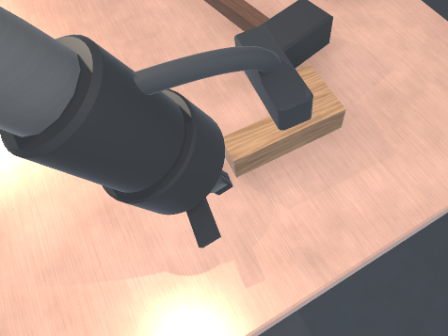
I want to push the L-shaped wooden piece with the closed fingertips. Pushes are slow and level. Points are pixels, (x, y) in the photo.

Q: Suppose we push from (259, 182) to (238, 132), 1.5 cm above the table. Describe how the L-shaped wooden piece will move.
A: It slides, and turns clockwise by about 30° (seen from above).
